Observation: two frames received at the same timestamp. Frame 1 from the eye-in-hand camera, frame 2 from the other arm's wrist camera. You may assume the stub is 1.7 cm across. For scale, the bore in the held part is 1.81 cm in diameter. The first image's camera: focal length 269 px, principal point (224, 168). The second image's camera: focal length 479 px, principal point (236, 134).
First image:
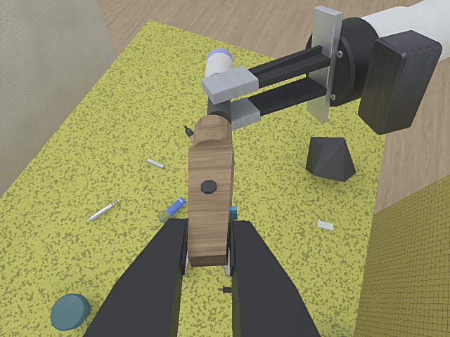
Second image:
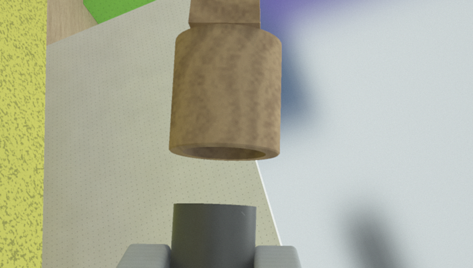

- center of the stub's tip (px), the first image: (218, 121)
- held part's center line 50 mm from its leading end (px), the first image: (210, 188)
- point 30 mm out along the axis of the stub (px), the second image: (221, 66)
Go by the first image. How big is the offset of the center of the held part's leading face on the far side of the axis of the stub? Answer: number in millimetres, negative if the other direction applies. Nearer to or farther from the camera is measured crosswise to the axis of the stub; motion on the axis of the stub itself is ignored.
-0.6
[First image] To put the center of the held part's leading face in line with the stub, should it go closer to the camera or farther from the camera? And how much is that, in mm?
farther, 0.6 mm
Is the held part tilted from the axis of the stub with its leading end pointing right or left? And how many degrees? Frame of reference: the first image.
0 degrees
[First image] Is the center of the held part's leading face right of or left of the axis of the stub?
left
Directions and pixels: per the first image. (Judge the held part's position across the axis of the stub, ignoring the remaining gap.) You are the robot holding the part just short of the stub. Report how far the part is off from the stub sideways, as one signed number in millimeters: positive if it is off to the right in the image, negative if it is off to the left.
-3.6 mm
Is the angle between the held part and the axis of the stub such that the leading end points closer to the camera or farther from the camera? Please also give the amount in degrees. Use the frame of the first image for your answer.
0 degrees
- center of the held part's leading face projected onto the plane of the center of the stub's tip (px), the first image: (213, 120)
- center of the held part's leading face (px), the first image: (213, 130)
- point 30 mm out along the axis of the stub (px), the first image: (218, 150)
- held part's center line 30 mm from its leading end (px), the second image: (229, 23)
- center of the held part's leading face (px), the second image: (224, 153)
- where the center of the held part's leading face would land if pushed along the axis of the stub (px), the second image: (222, 206)
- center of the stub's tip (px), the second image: (215, 205)
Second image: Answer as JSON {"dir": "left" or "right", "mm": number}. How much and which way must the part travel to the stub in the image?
{"dir": "left", "mm": 1.5}
